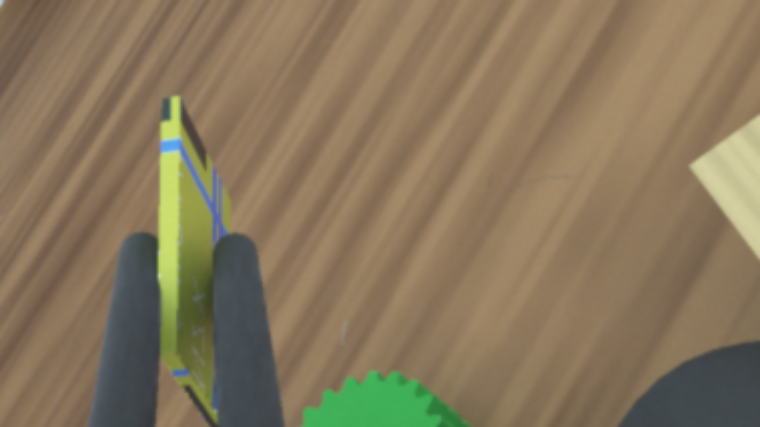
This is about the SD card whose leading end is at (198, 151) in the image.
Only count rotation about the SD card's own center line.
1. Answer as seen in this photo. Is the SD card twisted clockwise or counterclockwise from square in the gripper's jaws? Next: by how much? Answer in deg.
16 degrees counterclockwise
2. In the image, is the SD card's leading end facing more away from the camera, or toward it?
away
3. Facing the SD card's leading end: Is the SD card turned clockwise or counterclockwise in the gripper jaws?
clockwise
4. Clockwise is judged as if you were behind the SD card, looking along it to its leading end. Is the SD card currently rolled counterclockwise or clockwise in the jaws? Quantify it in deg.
16 degrees counterclockwise
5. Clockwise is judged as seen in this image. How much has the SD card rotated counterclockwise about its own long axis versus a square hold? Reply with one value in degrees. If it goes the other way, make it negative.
16
